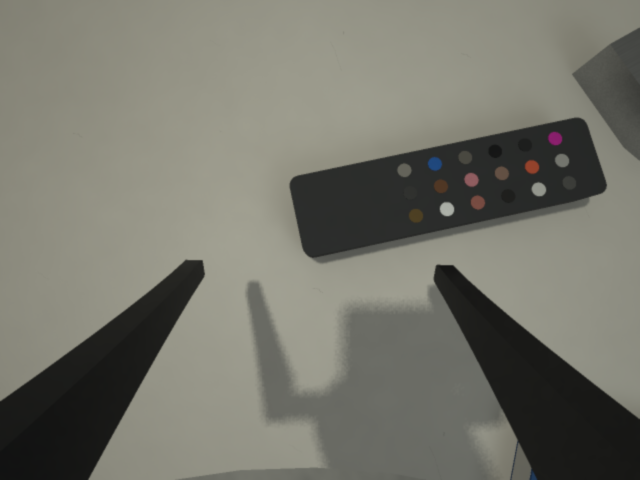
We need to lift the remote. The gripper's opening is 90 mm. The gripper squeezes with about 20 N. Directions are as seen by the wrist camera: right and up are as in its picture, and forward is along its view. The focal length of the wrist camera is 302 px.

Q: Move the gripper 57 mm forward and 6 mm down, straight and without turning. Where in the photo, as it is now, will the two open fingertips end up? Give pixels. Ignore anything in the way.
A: [241, 269] and [396, 272]

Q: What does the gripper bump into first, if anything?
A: The table

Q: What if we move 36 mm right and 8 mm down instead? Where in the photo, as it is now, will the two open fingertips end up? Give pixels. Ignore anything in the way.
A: [295, 286] and [526, 291]

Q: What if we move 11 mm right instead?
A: [231, 267] and [461, 271]

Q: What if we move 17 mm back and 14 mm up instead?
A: [184, 228] and [454, 234]

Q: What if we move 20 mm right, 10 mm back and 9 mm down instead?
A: [249, 294] and [500, 299]
